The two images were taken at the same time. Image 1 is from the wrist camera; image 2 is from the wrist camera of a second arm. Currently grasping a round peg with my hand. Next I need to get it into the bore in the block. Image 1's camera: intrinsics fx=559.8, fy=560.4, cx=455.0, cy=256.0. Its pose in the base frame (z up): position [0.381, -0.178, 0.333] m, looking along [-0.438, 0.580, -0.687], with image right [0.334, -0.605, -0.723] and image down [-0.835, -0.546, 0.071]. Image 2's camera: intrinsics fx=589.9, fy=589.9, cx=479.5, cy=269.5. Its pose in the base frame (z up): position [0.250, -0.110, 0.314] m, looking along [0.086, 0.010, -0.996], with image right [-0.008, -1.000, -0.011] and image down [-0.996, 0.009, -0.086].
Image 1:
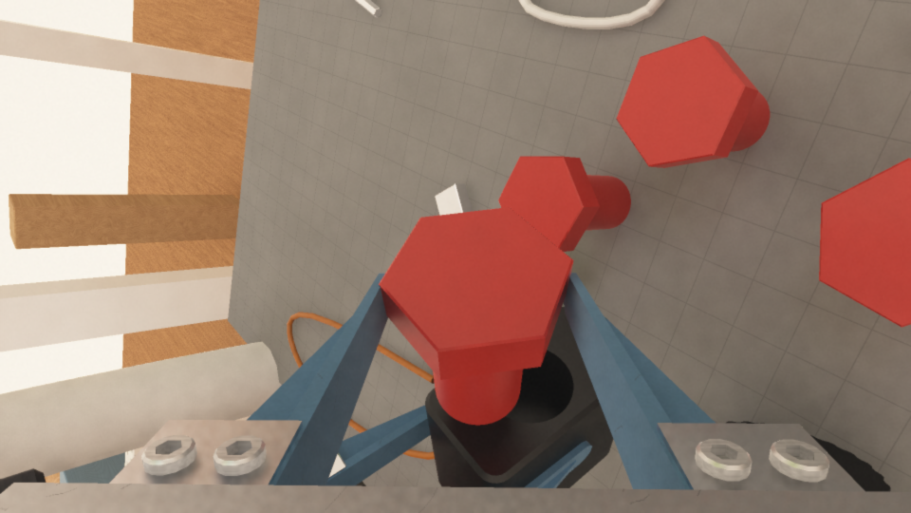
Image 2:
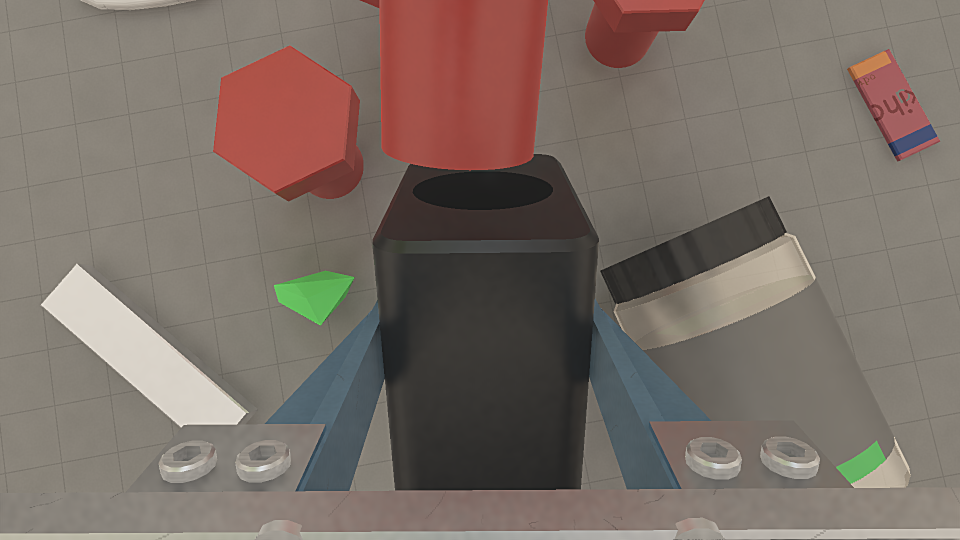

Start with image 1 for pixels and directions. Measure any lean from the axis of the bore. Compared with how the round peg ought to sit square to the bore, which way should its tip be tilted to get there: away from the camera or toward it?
Toward it

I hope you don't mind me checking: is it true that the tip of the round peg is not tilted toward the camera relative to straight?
Yes

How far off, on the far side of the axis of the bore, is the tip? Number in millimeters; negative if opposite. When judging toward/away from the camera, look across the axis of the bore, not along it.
-8.6

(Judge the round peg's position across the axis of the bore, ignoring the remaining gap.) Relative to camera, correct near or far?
Far

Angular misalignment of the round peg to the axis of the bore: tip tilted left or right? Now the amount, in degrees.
left, 1°

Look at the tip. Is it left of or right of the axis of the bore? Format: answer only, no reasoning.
left

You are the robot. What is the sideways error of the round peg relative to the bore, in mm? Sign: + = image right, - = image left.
-15.6 mm

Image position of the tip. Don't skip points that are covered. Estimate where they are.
x=477, y=384

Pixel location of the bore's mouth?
x=528, y=382

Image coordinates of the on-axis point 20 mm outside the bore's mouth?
x=531, y=345

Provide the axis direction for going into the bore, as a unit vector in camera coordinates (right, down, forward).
[0.05, 0.70, 0.71]

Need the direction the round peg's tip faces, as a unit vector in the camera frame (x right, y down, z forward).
[0.03, 0.65, 0.76]

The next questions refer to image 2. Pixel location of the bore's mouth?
x=482, y=188

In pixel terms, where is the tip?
x=458, y=149

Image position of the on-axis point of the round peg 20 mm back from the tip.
x=463, y=20

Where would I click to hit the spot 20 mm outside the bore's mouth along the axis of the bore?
x=481, y=85

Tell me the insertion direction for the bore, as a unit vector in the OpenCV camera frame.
[0.01, 0.92, 0.40]

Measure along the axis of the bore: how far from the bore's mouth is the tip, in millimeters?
11.7 mm

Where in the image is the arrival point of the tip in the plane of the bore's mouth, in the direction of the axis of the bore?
x=460, y=215

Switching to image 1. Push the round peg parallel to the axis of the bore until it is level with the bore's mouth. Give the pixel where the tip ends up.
x=478, y=404

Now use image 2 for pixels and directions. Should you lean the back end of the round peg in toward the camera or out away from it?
away

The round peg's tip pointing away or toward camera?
away
